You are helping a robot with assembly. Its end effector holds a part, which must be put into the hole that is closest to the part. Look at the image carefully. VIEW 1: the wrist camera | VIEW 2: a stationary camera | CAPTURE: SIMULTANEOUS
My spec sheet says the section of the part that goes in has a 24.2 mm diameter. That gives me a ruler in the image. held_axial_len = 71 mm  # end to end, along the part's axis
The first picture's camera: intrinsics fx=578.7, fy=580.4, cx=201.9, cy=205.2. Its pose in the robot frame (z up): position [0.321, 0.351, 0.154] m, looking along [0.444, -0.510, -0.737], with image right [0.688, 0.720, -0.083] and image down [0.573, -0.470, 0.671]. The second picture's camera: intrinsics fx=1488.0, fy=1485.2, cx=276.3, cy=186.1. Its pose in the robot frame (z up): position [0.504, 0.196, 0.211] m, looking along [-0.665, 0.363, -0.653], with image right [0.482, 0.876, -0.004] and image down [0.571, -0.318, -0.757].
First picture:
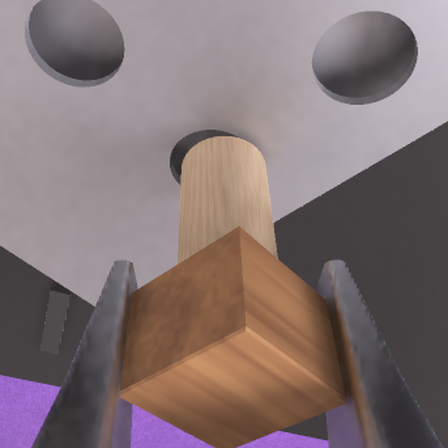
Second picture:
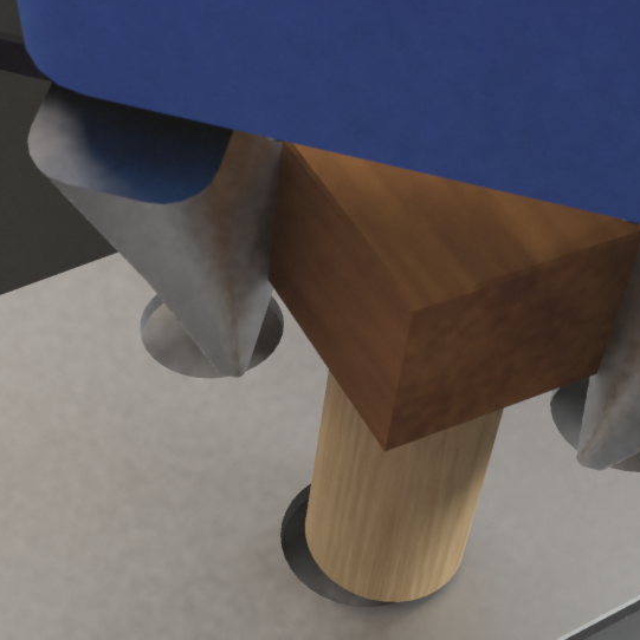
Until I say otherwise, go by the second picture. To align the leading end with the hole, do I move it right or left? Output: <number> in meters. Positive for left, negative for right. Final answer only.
0.0032

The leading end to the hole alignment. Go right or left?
left

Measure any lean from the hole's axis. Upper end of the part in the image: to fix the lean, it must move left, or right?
left

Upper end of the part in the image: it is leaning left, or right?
right
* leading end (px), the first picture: [223, 170]
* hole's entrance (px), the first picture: [212, 165]
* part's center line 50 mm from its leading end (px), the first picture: [229, 311]
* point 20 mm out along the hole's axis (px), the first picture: [207, 212]
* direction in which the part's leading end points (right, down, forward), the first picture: [0.00, -0.67, 0.74]
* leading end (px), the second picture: [384, 532]
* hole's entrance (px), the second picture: [363, 535]
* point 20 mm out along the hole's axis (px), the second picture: [368, 451]
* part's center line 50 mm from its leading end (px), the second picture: [434, 302]
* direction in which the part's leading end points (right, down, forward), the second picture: [-0.08, 0.75, 0.66]
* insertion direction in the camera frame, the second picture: [0.00, 0.76, 0.65]
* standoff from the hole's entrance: 0.0020 m
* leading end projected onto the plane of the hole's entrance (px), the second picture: [384, 540]
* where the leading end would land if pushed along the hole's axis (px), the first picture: [223, 166]
